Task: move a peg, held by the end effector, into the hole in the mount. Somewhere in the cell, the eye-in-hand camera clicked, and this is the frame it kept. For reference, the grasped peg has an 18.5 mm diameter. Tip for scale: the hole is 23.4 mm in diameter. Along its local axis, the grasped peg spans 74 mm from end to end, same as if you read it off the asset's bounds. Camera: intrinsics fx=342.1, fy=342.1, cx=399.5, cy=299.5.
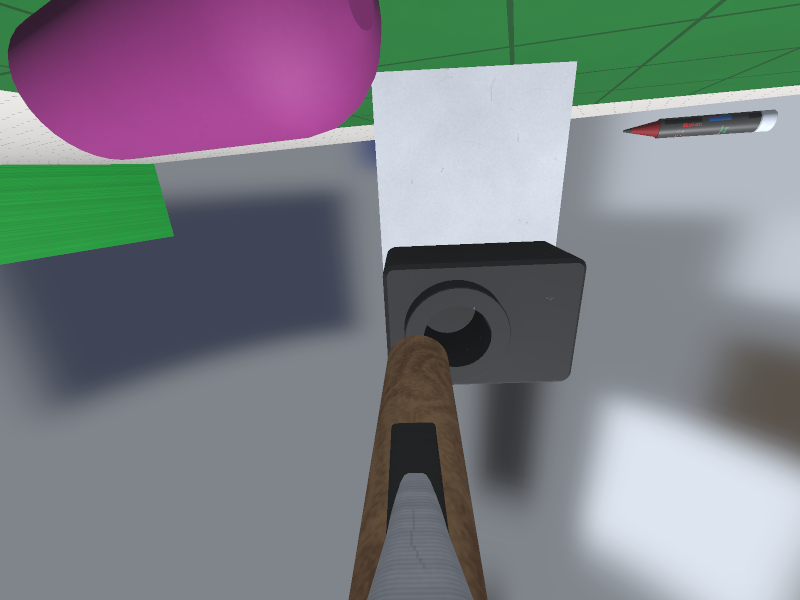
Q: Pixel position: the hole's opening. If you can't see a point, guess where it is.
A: [457, 337]
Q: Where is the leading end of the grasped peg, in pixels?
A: [417, 359]
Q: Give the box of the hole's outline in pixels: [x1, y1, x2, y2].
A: [423, 306, 491, 366]
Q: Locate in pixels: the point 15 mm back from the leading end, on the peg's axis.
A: [417, 387]
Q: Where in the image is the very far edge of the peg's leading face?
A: [422, 378]
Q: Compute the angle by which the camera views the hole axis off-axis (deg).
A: 28
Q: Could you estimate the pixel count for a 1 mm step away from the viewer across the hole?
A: 2.6
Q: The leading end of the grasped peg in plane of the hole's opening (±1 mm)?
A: No
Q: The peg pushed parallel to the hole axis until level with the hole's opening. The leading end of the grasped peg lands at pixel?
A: [416, 339]
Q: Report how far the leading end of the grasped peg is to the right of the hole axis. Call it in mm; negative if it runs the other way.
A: -14.1
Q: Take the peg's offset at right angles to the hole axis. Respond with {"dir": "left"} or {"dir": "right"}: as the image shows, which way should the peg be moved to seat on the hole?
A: {"dir": "right"}
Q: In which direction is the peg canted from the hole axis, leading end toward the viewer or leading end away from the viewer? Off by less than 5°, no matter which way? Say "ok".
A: ok
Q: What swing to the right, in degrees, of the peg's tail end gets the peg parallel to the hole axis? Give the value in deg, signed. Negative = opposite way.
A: 2
